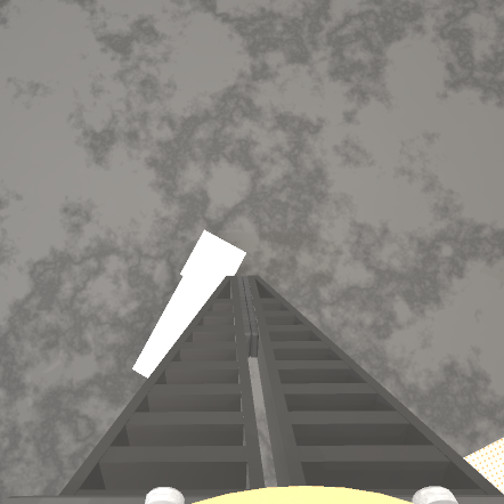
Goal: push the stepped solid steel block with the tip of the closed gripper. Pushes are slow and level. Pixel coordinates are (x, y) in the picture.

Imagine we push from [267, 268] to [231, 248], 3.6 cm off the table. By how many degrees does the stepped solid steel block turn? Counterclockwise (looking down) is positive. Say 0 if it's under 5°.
17
